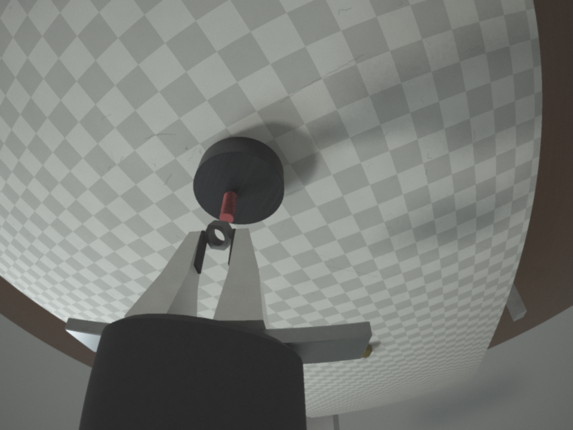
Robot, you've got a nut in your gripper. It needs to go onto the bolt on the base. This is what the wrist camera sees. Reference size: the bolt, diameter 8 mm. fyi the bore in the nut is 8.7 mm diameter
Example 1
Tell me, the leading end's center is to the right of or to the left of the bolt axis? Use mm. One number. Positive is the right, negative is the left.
-0.9
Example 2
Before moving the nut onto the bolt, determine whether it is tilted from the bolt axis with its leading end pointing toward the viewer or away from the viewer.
Away
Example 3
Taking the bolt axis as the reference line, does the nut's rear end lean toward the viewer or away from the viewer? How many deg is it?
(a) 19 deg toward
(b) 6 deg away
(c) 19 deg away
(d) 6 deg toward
a
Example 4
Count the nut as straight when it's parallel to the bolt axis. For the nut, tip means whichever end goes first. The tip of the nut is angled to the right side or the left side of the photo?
It is angled to the right side.
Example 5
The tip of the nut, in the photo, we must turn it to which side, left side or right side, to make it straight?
left
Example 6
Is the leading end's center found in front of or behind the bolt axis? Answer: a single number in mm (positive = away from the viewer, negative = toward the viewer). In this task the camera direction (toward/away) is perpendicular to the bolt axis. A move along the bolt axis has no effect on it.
-3.0
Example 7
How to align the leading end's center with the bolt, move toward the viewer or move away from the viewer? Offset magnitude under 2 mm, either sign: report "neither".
Away
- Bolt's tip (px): (226, 218)
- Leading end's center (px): (222, 232)
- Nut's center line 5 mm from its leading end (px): (217, 236)
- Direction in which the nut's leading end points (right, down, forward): [0.24, -0.32, 0.92]
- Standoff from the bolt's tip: 13.3 mm
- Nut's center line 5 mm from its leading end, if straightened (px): (221, 239)
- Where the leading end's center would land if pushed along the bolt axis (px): (225, 214)
